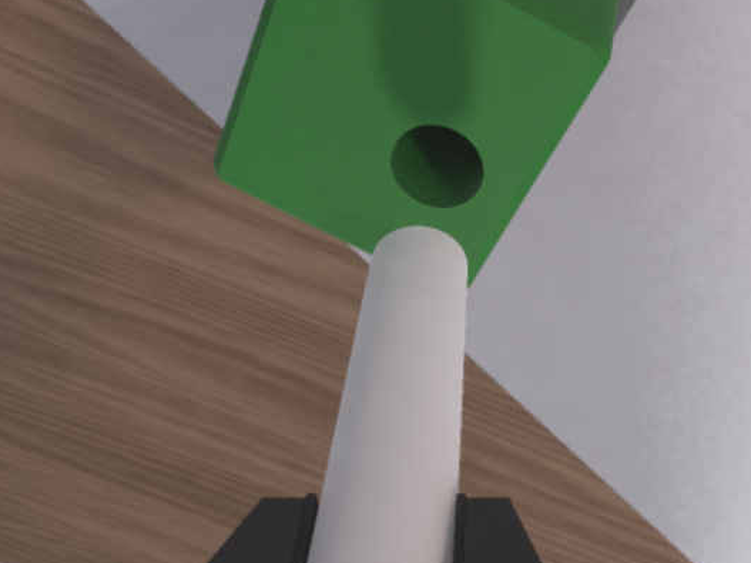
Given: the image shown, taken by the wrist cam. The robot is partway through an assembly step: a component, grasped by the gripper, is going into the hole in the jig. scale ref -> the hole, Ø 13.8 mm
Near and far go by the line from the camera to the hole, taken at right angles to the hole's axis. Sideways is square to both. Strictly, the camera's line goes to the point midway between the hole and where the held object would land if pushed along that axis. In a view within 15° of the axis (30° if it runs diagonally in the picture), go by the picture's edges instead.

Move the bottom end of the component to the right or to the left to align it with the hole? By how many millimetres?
3.2 mm left
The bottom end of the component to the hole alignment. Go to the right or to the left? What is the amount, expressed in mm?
3.2 mm left
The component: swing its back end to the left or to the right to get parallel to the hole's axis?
left
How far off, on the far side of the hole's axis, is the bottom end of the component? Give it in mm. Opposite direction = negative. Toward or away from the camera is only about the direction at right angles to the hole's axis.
6.9
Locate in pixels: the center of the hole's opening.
(436, 167)
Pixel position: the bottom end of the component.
(420, 261)
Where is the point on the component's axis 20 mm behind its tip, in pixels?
(407, 364)
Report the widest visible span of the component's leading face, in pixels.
79
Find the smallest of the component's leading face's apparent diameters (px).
63
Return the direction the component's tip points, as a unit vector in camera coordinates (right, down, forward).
[0.00, -0.53, 0.85]
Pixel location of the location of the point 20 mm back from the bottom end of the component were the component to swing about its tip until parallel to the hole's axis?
(377, 362)
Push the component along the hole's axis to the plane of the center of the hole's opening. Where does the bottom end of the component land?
(440, 211)
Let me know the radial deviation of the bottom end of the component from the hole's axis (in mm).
7.6
